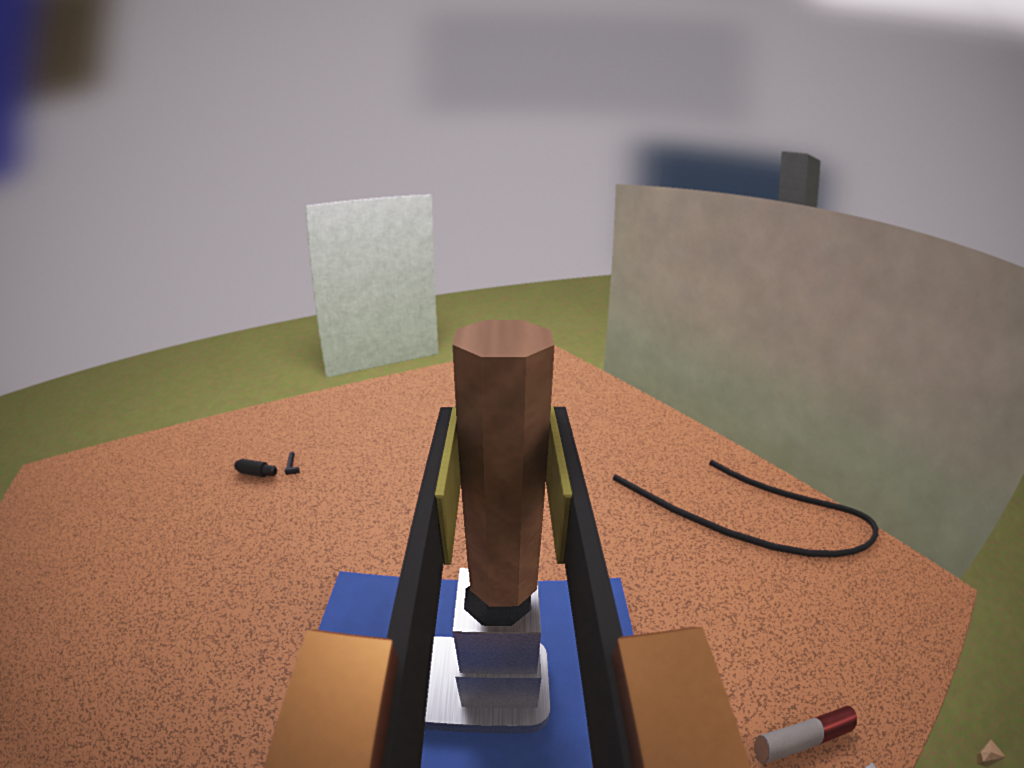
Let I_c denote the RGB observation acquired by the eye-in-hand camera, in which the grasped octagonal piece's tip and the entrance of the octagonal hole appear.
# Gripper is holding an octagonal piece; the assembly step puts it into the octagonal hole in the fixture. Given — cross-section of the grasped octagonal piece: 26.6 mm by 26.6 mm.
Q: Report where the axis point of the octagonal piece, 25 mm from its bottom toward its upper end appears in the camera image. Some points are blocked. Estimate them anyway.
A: (503, 539)

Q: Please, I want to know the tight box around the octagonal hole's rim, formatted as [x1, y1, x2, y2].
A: [463, 574, 531, 626]

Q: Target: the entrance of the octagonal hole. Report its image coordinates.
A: (497, 599)

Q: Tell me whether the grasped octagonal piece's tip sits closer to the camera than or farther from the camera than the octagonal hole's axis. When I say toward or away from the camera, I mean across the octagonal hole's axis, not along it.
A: farther

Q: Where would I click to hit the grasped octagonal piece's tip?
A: (503, 579)

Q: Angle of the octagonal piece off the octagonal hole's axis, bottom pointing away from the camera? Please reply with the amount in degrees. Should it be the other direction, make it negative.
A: 3

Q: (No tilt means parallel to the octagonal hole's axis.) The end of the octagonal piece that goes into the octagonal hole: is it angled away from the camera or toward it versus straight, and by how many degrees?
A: Away from the camera, 3°

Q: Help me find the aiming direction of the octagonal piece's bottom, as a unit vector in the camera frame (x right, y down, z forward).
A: [-0.01, 0.88, 0.47]

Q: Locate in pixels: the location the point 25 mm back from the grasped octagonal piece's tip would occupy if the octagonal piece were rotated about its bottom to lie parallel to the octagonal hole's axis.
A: (502, 537)

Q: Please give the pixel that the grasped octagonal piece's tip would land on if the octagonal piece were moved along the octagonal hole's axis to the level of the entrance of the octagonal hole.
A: (503, 596)

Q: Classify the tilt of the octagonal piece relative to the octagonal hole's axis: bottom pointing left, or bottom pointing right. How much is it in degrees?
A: 0 deg

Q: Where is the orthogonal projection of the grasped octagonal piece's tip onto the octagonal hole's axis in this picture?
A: (497, 583)

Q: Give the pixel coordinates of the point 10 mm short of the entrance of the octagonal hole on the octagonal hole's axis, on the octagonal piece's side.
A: (497, 584)
